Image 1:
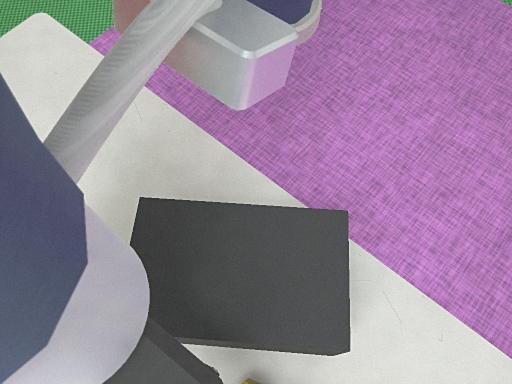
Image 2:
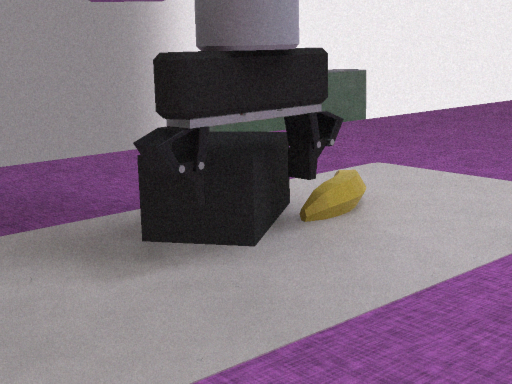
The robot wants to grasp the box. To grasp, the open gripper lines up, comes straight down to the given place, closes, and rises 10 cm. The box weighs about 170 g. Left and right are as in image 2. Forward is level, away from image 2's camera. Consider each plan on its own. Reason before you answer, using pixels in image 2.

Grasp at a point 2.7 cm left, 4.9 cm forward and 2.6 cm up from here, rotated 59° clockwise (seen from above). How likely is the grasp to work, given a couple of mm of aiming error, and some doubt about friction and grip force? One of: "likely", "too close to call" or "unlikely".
Open fingertips: (154, 141) and (278, 143)
Their height above the table: 6.4 cm
Way in: clear.
Between the pads: nothing. They close 0.3 cm short of it.
Answer: unlikely

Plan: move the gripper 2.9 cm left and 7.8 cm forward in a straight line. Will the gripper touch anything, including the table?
Path of the gripper's tip: (251, 189) to (215, 169)
Height above the table: 3.9 cm to 3.9 cm
After 2.5 cm, a finger hits the box at (276, 140).
Answer: Yes.

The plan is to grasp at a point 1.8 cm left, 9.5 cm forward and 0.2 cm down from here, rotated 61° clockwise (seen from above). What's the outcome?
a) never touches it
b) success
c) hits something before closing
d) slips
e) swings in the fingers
Open fingertips: (174, 165) and (286, 169)
Their height above the table: 3.7 cm
Way in: clear.
The fingers overlap it by 2.4 cm from their tips.
Width at the pads: 8.2 cm
Once gripped, the pads press on it head-on.
Weight: about 170 g
Center of mass: (222, 181), 2.9 cm horizontally from the middle of where it's gripped
The pads can hold that.
Answer: b

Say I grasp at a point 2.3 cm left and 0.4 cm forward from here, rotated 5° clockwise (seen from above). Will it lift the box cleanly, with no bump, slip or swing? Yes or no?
Open fingertips: (157, 199) and (270, 178)
Their height above the table: 3.9 cm
Way in: a finger hits the box at (267, 147).
Answer: No

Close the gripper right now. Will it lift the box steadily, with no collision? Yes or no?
Open fingertips: (196, 201) and (298, 178)
Their height above the table: 3.9 cm
Way in: clear.
The fingers overlap it by 2.3 cm from their tips.
They meet a corner or a slope.
That's too steep for friction to hold.
Answer: No

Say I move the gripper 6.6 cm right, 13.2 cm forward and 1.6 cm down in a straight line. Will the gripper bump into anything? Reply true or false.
Path of the gripper's tip: (251, 189) to (328, 174)
Height above the table: 3.9 cm to 2.2 cm
After 3.0 cm, a finger hits the box at (208, 163).
Answer: true

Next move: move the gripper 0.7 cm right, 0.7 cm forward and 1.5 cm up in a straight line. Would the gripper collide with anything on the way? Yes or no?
Path of the gripper's tip: (251, 189) to (261, 164)
Height above the table: 3.9 cm to 5.4 cm
Nothing is in the way.
Answer: No

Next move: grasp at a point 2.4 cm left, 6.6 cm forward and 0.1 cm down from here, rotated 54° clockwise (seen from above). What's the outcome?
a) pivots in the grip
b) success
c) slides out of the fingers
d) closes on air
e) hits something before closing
Open fingertips: (160, 173) and (282, 173)
Their height above the table: 3.7 cm
Way in: clear.
The fingers overlap it by 2.4 cm from their tips.
Width at the pads: 8.2 cm
Once gripped, the pads press on it head-on.
Weight: about 170 g
Center of mass: (222, 181), 0.1 cm horizontally from the middle of where it's gripped
The pads can hold that.
Answer: b
